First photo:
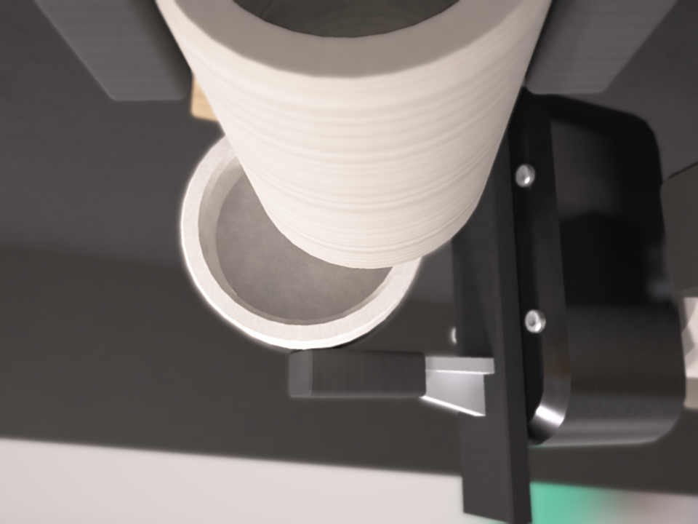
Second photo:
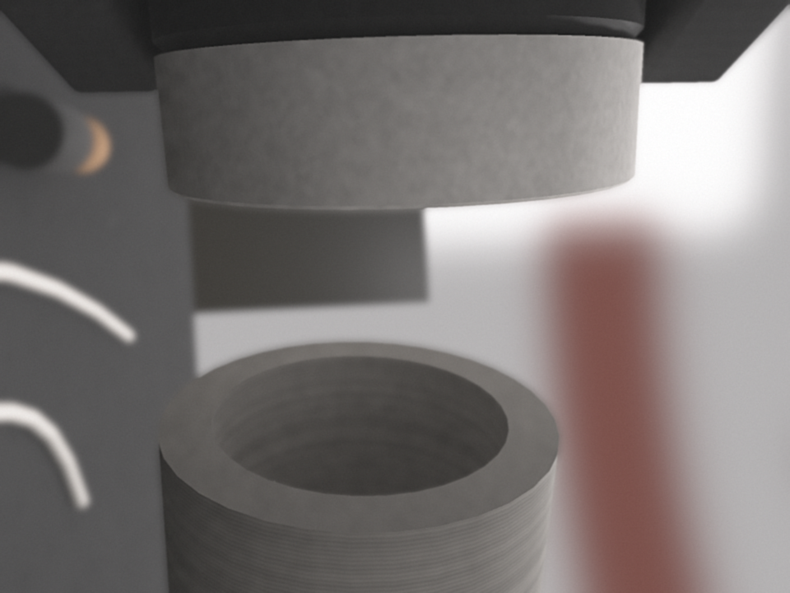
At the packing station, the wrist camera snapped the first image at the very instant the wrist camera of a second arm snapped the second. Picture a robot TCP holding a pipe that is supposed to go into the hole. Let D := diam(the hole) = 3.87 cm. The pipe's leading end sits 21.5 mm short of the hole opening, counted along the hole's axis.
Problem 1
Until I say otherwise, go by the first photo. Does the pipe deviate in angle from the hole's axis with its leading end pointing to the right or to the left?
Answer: Right

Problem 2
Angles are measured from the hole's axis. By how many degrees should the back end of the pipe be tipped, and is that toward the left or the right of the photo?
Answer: 3°, toward the right.

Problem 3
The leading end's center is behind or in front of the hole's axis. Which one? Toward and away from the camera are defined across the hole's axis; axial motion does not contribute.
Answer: Behind

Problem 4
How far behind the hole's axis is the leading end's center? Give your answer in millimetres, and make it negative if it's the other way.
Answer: 3.8

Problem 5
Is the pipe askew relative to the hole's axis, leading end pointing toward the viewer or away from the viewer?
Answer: Toward

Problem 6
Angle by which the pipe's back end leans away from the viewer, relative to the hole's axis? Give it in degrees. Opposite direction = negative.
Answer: 4
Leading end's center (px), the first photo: (369, 155)
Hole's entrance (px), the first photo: (304, 219)
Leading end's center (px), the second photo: (361, 413)
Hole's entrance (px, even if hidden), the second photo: (400, 177)
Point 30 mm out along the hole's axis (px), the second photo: (407, 437)
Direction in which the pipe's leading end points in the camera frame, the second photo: [0.04, -0.95, -0.31]
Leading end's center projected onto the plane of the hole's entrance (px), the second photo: (352, 193)
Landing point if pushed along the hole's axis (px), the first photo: (366, 196)

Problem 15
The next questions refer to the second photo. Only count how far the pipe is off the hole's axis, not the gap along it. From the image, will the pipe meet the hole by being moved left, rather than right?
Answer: No

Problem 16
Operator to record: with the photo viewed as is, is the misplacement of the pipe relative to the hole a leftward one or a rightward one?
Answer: Leftward
